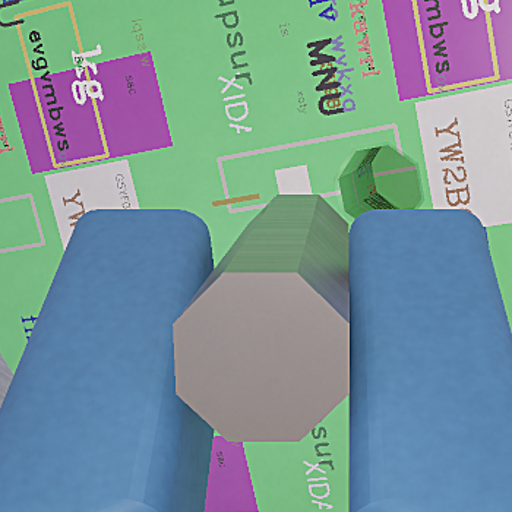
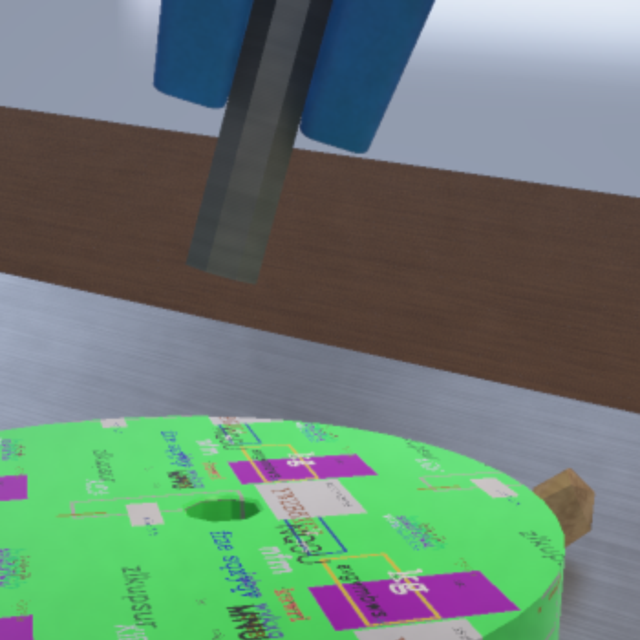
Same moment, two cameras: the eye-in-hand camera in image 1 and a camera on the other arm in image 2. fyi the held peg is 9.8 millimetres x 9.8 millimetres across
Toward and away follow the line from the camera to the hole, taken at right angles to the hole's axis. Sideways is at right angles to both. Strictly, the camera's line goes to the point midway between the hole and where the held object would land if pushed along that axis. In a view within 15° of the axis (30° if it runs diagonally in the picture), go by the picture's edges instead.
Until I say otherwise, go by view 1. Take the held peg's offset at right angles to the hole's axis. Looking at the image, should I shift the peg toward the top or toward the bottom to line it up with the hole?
Shift it toward the top of the image.

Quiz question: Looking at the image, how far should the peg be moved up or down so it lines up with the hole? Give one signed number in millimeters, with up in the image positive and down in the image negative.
+1 mm

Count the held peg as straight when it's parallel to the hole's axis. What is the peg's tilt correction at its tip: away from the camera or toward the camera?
The tip needs 14° toward the camera.

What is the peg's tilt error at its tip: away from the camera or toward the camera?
The tip is off by 14° away from the camera.

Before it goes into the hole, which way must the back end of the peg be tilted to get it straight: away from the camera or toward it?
The back end must be tilted 14° away from the camera.
